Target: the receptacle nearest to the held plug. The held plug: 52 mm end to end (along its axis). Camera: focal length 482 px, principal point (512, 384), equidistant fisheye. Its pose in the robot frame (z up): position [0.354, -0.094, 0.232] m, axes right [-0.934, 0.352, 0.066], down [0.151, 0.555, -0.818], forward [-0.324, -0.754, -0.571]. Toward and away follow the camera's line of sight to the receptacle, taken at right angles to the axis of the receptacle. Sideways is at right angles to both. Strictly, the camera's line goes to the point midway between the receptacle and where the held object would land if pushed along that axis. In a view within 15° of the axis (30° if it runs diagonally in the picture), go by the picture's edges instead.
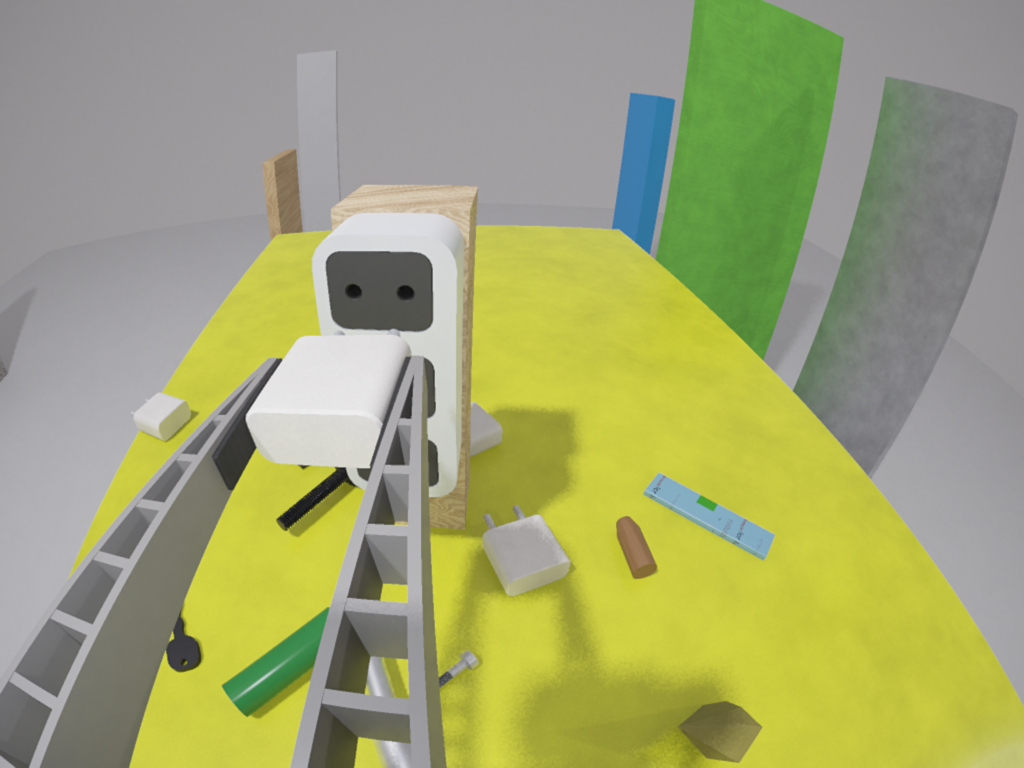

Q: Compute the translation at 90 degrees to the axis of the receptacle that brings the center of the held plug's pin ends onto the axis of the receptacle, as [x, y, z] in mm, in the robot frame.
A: [-0.7, 0.3, 7.6]

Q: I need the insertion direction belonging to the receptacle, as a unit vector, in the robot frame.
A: [-0.35, -0.94, 0.00]

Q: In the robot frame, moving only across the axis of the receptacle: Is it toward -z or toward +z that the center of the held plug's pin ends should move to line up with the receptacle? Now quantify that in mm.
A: 8 mm +z

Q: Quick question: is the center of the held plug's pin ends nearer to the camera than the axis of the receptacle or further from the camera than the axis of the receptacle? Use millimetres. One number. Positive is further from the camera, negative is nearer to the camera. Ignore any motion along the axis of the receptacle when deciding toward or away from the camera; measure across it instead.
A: 7

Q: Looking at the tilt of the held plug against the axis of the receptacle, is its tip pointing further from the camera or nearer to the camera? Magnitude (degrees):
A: 1 degree nearer

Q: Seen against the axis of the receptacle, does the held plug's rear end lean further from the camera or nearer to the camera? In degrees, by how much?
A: 1 degree further

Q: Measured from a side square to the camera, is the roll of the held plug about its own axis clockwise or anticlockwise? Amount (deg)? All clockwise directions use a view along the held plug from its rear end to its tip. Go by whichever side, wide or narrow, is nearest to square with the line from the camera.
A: 33 degrees anticlockwise

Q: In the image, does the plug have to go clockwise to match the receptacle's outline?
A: Yes.

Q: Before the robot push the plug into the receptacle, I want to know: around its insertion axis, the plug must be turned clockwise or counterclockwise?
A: Clockwise

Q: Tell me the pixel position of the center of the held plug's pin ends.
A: (366, 334)

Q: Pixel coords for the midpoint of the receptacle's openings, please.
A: (379, 292)

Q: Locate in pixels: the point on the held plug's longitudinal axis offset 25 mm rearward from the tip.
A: (344, 378)

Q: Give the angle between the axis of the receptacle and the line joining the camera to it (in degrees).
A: 28

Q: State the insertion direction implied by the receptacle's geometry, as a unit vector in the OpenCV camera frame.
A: [0.00, -0.57, 0.82]

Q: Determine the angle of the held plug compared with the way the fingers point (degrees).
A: 1

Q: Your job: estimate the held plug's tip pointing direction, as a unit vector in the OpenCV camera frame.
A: [0.01, -0.58, 0.81]

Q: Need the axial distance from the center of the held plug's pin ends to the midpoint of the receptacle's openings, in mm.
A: 16

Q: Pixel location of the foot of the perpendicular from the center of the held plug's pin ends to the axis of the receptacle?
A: (367, 313)

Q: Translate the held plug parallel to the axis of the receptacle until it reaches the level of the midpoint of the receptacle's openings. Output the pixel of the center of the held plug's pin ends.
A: (378, 312)

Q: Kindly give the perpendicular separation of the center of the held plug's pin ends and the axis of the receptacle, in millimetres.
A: 8
